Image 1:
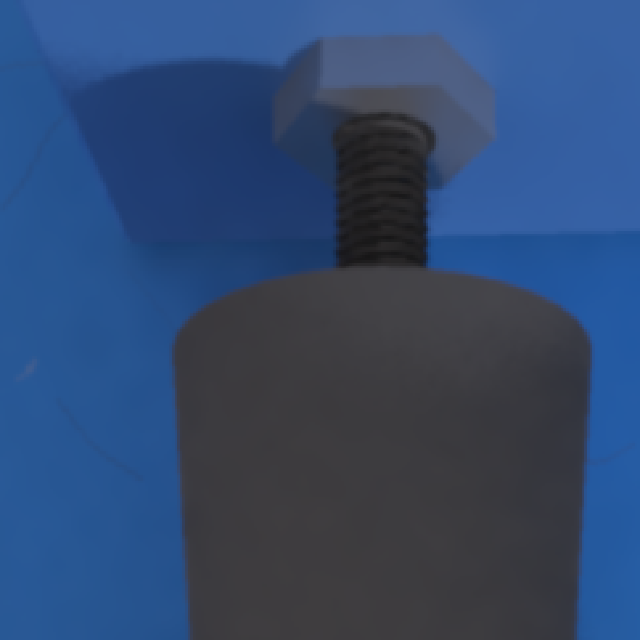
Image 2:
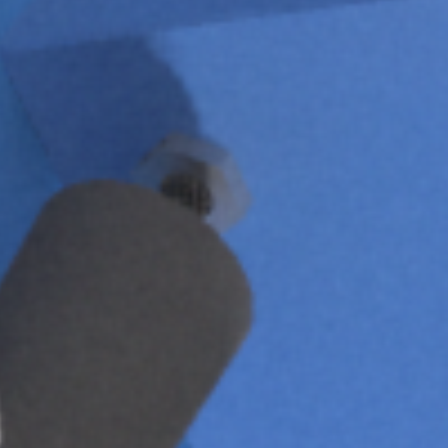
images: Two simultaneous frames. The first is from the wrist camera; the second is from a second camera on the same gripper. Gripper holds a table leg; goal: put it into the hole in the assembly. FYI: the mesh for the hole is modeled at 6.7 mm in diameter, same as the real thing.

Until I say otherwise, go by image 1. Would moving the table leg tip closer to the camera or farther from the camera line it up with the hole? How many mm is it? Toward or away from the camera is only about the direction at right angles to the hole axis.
0 mm

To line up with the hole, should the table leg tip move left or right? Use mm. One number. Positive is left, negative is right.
0
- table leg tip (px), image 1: [381, 142]
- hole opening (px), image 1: [384, 141]
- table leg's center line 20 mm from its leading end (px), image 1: [382, 449]
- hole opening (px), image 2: [186, 196]
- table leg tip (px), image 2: [186, 195]
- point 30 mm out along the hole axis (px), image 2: [81, 370]
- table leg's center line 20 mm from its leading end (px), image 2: [120, 307]
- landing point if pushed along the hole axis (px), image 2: [187, 195]
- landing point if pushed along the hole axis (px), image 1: [381, 140]
